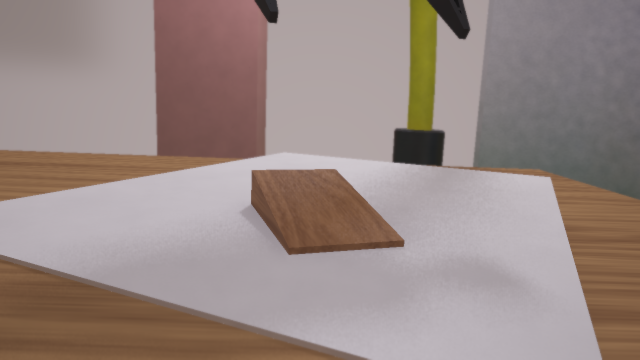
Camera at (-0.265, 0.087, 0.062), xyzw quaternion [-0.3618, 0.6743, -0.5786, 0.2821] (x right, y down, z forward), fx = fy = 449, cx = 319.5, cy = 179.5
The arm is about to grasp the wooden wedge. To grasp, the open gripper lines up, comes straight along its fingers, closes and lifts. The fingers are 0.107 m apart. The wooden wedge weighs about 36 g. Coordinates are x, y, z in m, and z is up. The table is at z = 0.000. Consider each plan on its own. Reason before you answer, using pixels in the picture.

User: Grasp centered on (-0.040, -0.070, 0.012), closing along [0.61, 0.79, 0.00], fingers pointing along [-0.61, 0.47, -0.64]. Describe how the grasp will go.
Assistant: Open fingertips: (228, 178) and (399, 186)
Their height above the table: 0.012 m
Way in: clear.
The fingers overlap it by 0.010 m from their tips.
They meet a corner or a slope.
That's too steep for friction to hold.
Answer: It slips out as the fingers close.

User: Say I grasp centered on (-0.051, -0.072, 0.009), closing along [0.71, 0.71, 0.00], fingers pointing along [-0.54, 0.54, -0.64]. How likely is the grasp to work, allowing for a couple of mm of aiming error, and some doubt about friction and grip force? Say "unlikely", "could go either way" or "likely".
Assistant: Open fingertips: (241, 184) and (415, 196)
Their height above the table: 0.009 m
Way in: clear.
The fingers overlap it by 0.018 m from their tips.
They meet a corner or a slope.
That's too steep for friction to hold.
Answer: unlikely

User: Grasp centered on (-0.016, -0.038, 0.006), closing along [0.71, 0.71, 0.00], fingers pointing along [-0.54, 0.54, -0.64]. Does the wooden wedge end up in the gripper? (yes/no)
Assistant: Open fingertips: (170, 184) and (334, 196)
Their height above the table: 0.006 m
Way in: a finger hits the wooden wedge at (337, 174).
Answer: no
